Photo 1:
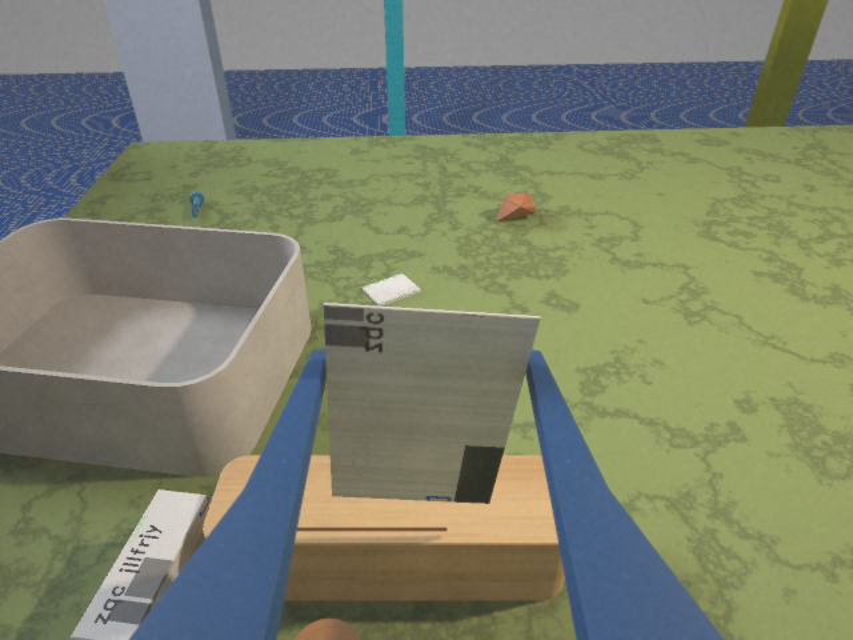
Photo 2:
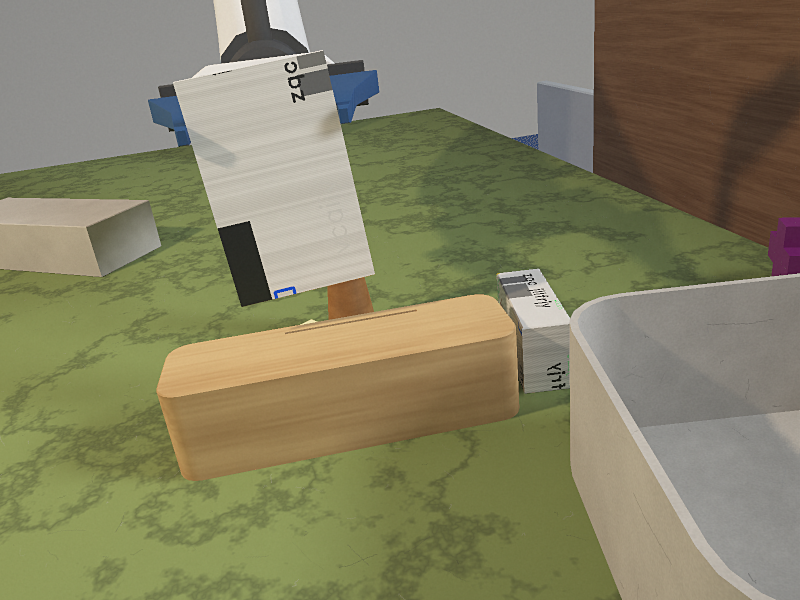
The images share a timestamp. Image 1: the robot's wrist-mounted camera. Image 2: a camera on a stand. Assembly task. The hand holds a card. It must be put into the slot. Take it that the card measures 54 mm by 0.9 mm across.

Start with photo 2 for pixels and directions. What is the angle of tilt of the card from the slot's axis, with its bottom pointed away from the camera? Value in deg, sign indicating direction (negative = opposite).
-5
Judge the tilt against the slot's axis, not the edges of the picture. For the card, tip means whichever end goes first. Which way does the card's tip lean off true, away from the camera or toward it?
Toward
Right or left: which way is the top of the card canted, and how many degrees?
Left, 5 degrees
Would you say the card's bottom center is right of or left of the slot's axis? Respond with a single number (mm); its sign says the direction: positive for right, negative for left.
-14.8
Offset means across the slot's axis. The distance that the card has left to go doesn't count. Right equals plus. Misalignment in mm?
-14.8 mm
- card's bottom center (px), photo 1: [411, 499]
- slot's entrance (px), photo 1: [370, 529]
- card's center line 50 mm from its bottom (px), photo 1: [422, 404]
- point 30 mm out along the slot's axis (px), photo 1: [365, 474]
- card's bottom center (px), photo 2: [308, 290]
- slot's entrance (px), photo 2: [351, 321]
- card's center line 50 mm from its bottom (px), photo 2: [275, 166]
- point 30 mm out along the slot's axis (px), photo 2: [341, 253]
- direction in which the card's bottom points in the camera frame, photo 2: [0.20, 0.92, 0.33]
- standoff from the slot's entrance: 16.9 mm
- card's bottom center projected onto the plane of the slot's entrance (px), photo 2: [315, 328]
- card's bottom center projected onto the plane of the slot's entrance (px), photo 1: [411, 528]
